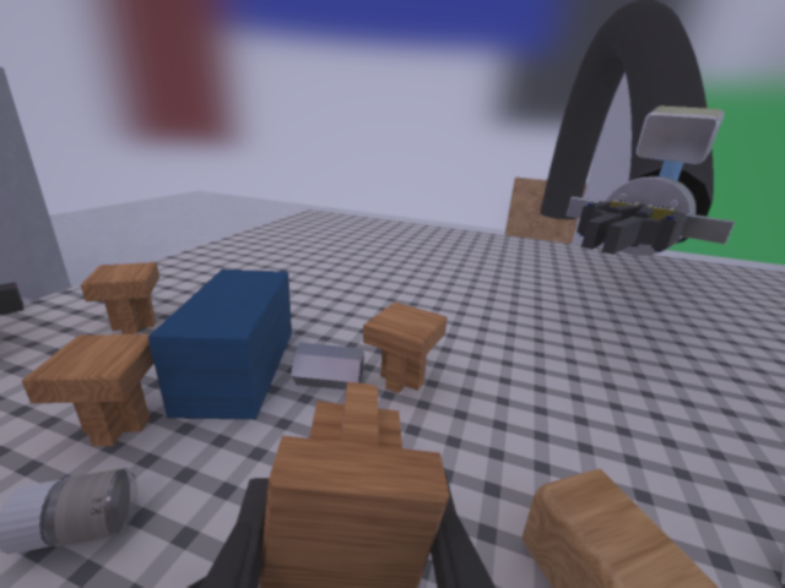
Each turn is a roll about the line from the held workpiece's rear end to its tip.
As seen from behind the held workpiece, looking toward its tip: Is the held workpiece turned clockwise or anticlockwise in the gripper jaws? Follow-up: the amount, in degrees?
8 degrees clockwise
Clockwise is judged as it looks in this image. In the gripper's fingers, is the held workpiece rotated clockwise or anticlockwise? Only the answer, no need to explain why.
Clockwise
